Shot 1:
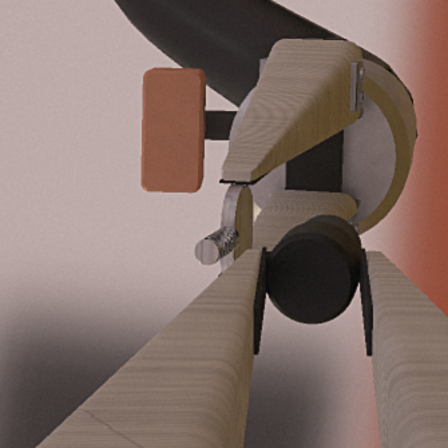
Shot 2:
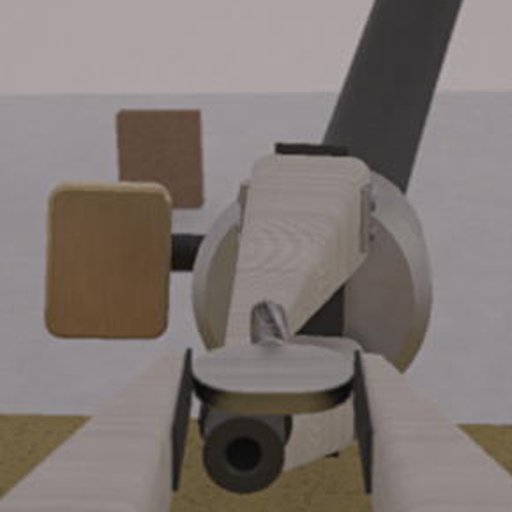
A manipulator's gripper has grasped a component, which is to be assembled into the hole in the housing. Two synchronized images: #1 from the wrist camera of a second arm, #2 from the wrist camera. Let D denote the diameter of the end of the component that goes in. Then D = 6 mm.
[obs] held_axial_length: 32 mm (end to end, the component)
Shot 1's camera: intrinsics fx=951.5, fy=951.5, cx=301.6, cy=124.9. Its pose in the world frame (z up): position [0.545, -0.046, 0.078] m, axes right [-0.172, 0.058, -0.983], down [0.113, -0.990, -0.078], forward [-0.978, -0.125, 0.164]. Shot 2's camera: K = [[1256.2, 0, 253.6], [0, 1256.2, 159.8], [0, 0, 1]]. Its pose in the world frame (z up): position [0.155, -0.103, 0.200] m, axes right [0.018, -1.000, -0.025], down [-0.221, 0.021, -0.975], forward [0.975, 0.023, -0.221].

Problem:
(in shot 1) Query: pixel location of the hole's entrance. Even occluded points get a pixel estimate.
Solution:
[327, 248]
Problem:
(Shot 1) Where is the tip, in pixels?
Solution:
[206, 252]
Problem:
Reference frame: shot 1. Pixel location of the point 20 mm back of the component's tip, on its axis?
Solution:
[232, 235]
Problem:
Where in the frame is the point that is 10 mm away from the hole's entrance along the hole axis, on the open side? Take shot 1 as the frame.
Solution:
[334, 237]
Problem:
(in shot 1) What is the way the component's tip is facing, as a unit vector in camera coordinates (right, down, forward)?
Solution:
[-0.21, 0.07, -0.98]
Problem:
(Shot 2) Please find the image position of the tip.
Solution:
[267, 315]
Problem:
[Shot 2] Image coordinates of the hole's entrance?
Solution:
[243, 455]
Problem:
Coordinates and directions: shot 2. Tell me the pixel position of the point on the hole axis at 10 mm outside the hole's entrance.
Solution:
[241, 483]
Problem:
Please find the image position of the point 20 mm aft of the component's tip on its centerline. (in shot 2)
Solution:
[271, 366]
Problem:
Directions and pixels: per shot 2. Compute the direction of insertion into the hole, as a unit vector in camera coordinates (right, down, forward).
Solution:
[0.02, -0.22, 0.98]
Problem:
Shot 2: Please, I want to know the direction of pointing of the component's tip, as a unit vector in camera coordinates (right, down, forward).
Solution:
[-0.02, -0.26, 0.97]
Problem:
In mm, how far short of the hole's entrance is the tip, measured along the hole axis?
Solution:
5 mm
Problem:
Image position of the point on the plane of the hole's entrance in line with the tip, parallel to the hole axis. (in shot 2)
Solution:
[267, 305]
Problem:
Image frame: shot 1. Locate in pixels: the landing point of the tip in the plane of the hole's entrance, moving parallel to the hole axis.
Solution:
[200, 257]
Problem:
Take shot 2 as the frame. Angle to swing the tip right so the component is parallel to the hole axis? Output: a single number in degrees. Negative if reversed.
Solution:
+2
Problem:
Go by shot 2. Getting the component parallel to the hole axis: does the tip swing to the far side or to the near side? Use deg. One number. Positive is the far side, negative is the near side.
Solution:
+2
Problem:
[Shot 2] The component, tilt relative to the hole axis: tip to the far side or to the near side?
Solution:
near side
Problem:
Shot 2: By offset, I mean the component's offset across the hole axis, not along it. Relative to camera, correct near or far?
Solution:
Far
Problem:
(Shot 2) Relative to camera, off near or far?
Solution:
Near
